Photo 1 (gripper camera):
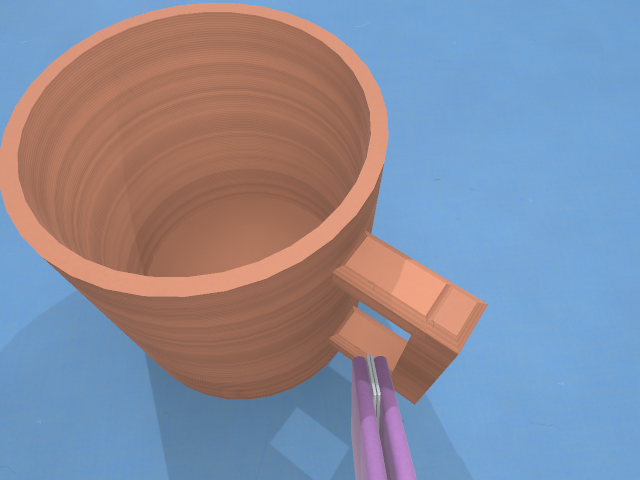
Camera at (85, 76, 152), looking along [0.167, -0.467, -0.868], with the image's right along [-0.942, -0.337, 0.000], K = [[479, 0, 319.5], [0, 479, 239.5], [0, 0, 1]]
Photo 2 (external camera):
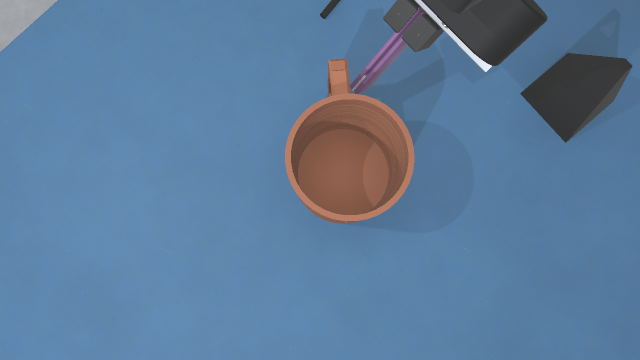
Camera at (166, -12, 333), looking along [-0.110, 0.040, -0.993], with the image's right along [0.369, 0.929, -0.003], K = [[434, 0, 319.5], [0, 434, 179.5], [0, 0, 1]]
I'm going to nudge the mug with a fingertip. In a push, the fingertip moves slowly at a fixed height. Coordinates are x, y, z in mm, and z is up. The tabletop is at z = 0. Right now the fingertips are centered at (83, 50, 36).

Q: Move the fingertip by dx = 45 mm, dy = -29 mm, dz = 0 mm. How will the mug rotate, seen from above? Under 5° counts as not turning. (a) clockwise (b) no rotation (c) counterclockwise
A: b

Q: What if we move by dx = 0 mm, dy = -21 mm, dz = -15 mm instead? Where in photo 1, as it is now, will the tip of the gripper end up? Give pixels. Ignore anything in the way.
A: (385, 334)
